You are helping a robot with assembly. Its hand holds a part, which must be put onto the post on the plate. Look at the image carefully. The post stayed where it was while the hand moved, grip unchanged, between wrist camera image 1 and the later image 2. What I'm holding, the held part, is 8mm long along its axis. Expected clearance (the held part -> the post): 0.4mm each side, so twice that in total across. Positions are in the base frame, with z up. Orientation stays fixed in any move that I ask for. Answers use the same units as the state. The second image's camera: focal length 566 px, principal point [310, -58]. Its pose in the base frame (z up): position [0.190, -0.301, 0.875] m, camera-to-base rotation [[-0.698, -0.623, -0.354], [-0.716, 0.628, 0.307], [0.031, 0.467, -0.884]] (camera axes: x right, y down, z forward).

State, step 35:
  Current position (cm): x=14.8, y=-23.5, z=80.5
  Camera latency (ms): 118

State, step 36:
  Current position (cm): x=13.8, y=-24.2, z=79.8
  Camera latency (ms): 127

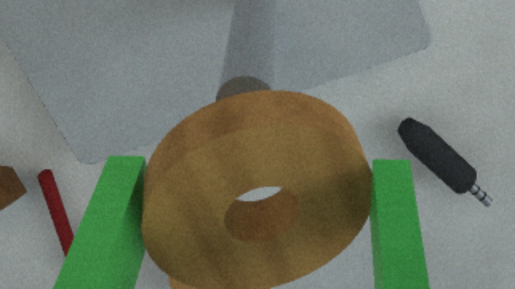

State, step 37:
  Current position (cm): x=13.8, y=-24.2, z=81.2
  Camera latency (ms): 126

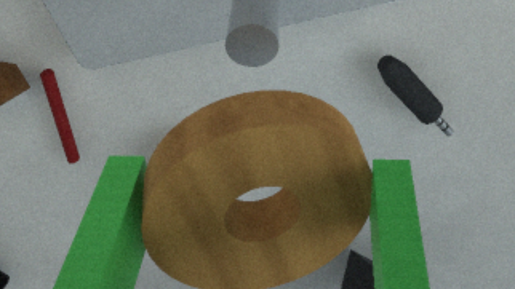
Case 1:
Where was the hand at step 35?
x=14.8, y=-23.5, z=80.5
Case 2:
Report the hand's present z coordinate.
81.2 cm
